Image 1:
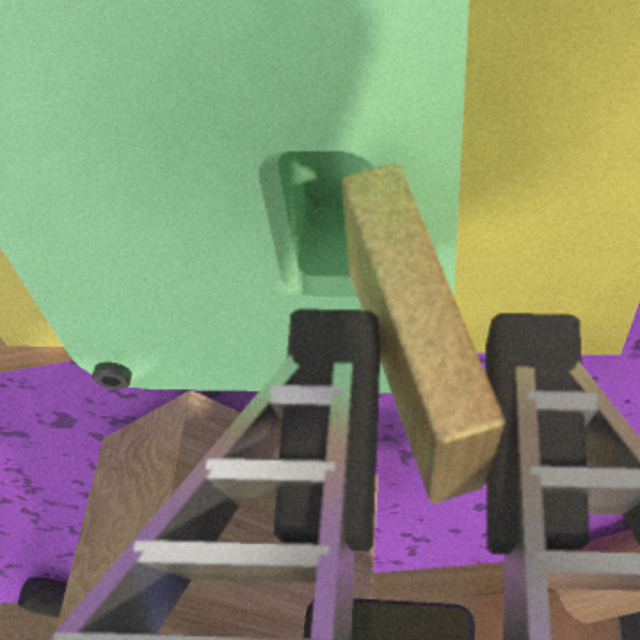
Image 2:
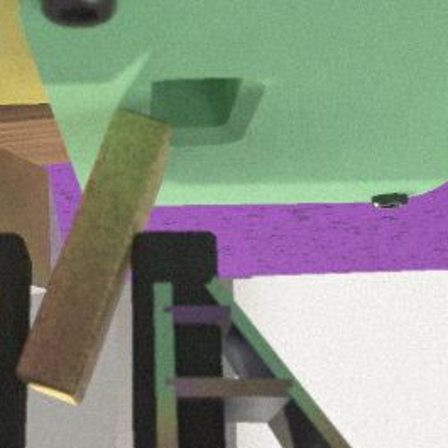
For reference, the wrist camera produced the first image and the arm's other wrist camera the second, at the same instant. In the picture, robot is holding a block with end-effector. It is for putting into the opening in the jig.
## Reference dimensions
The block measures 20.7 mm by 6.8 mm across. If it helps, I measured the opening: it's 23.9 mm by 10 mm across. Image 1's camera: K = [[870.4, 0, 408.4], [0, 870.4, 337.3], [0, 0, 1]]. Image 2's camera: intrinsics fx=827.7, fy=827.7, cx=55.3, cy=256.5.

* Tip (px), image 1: (372, 221)
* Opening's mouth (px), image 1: (326, 231)
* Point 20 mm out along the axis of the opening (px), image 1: (312, 367)
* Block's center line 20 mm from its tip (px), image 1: (426, 365)
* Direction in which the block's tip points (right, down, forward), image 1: [-0.32, -0.85, 0.43]
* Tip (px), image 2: (141, 145)
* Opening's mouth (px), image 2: (193, 116)
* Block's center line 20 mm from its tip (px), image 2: (86, 294)
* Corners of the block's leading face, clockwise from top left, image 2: (119, 106), (169, 122), (160, 178), (119, 164)
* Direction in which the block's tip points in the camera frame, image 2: [0.35, -0.92, 0.18]
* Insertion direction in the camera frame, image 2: [0.00, -0.99, 0.12]
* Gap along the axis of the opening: 2.2 mm
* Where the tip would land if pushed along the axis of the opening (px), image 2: (141, 128)
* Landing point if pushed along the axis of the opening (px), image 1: (373, 207)
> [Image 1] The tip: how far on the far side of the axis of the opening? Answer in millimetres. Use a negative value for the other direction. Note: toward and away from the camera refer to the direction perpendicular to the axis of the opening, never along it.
-5.3
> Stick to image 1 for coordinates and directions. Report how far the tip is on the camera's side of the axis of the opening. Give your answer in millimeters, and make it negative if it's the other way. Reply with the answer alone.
5.3
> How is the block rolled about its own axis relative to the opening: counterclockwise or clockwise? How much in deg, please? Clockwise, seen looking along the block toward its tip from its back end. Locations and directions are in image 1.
Clockwise, 1 degree
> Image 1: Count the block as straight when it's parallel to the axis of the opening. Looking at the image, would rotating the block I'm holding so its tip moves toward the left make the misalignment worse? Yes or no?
Yes
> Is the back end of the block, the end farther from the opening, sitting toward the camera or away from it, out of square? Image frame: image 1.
Away from it
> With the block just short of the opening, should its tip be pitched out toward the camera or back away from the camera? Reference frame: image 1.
Back away from the camera
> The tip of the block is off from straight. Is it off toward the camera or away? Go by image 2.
away
